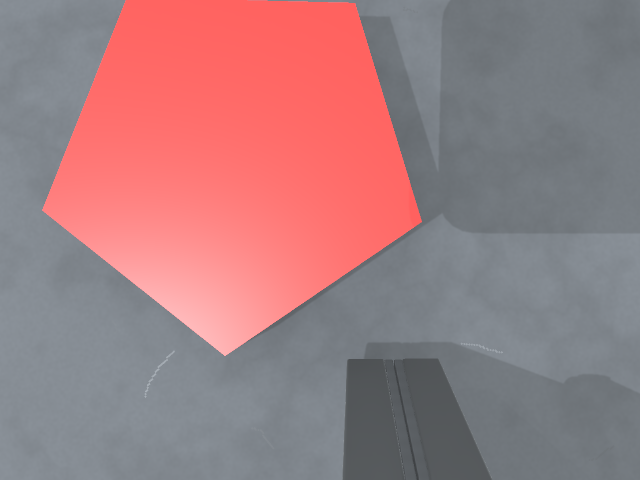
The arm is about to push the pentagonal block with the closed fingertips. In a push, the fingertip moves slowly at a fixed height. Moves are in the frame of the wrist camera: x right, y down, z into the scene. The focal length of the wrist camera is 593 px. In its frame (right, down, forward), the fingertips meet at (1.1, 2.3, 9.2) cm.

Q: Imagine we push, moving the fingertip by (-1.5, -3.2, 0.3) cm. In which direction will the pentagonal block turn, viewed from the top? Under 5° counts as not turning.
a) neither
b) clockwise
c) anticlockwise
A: c
